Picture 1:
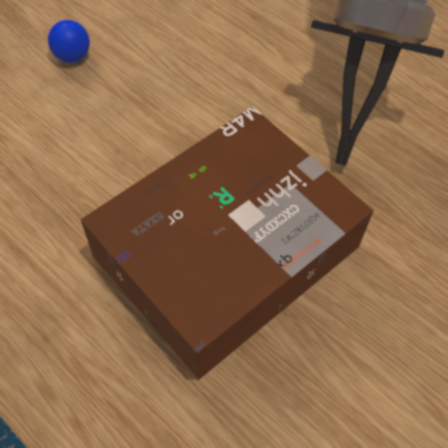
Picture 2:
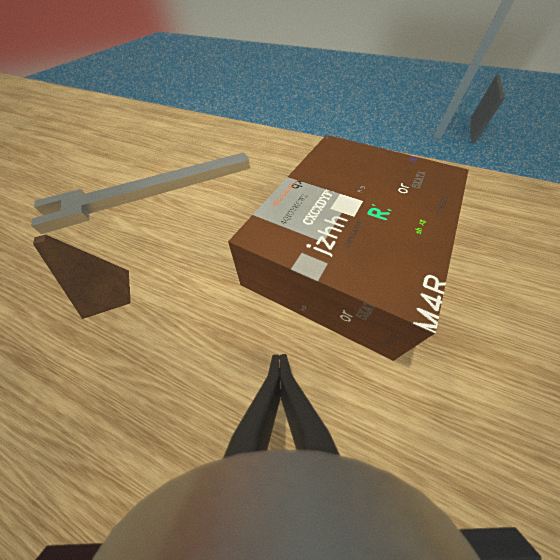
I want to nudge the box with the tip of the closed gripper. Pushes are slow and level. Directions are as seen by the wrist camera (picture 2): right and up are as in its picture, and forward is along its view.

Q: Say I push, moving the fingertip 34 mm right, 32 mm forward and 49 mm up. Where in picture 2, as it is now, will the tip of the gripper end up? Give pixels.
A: (323, 288)

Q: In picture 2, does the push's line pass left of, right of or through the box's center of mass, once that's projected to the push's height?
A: Through it

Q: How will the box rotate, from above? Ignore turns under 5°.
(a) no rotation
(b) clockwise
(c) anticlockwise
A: a

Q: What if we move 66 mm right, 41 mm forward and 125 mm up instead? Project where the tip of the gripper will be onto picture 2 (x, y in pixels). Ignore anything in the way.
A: (360, 195)

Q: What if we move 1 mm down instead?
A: (279, 367)
